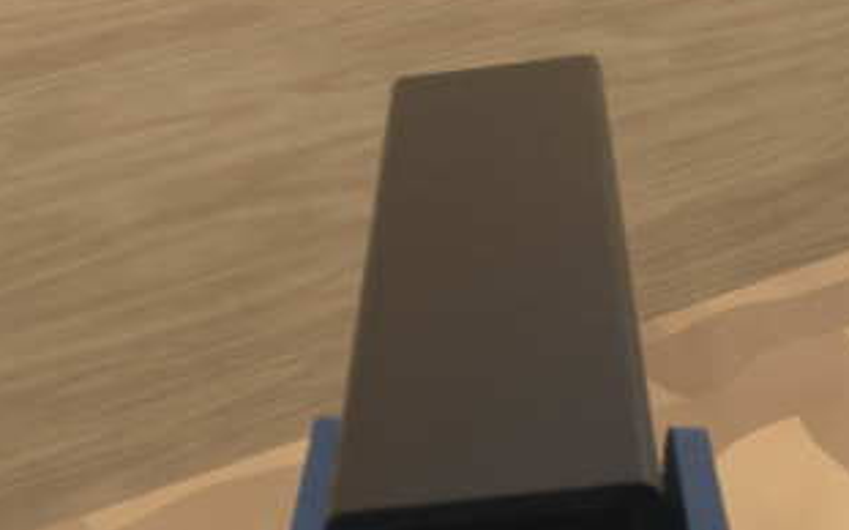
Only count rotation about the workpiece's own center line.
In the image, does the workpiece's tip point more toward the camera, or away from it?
Away
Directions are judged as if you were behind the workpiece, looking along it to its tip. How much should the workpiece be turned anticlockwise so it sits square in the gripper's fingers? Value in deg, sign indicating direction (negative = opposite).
-9.0
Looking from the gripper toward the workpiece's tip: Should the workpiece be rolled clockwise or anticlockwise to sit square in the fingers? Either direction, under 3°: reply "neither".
Clockwise
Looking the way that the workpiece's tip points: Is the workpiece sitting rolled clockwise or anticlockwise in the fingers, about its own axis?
Anticlockwise
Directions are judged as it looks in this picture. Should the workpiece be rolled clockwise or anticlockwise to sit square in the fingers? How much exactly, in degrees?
Clockwise, 9.0°
